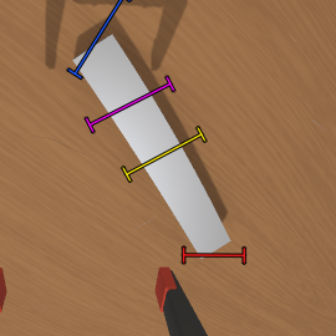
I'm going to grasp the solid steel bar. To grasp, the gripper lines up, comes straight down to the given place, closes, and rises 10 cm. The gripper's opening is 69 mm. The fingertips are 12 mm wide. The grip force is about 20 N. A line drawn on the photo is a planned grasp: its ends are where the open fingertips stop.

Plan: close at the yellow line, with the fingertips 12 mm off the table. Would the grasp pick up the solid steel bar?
Yes.
